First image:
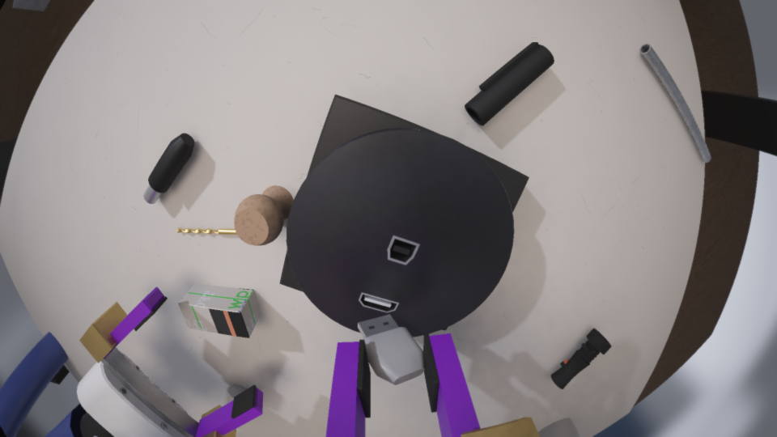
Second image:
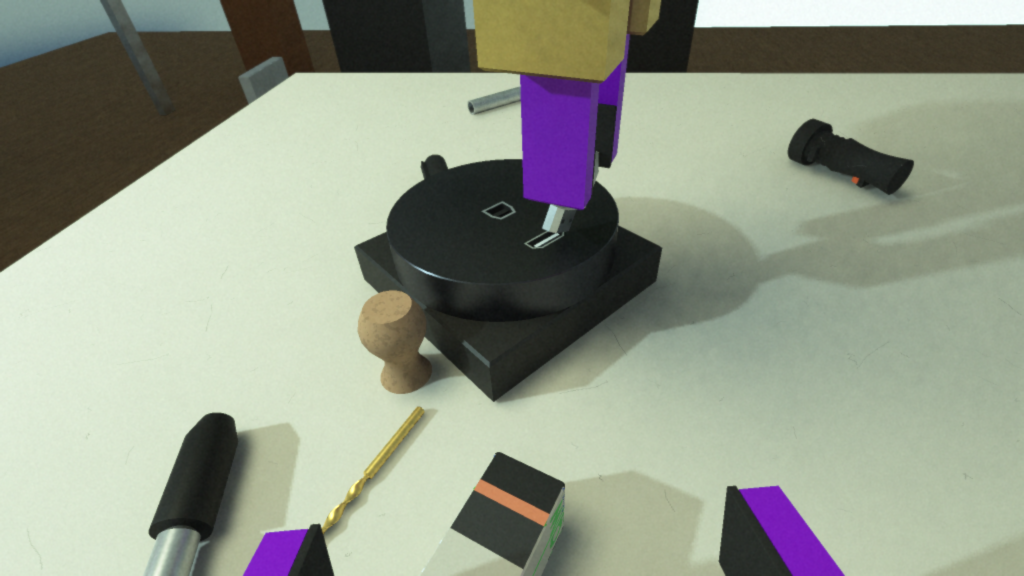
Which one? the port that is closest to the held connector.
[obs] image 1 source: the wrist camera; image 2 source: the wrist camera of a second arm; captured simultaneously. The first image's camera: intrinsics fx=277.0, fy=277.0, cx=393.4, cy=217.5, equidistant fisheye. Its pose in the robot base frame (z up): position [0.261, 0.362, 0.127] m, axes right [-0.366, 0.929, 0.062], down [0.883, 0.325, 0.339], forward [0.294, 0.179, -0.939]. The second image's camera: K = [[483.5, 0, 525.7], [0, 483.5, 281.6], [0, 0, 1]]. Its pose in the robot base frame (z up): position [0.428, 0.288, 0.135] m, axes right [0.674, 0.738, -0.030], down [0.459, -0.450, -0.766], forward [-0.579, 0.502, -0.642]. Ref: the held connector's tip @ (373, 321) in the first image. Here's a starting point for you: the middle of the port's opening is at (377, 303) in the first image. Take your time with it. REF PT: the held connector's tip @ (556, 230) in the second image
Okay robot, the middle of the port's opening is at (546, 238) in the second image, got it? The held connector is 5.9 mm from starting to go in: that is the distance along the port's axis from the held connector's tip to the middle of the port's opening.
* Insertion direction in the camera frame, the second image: [0.03, 0.77, 0.64]
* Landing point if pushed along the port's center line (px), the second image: (556, 244)
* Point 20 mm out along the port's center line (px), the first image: (378, 337)
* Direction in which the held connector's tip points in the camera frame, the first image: [-0.48, -0.45, 0.75]
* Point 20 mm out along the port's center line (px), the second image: (546, 187)
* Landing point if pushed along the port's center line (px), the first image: (373, 312)

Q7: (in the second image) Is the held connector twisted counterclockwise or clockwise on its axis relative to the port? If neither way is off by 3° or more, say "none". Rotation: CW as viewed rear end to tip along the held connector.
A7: Counterclockwise

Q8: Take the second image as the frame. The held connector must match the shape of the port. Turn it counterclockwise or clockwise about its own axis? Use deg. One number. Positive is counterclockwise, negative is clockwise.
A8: -14

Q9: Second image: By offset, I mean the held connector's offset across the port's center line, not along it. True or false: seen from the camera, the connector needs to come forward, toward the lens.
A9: False

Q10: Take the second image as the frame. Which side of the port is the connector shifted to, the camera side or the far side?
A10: The camera side, 4 mm.

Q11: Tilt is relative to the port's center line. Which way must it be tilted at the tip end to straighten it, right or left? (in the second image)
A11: right

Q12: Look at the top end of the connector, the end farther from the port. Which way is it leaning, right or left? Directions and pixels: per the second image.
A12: Right

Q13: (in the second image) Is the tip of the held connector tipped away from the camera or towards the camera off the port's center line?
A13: Towards

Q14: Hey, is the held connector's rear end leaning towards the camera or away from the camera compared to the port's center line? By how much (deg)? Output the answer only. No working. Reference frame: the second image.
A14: 20° away
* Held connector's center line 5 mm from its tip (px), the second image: (561, 216)
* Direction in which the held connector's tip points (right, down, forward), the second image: [-0.31, 0.89, 0.35]
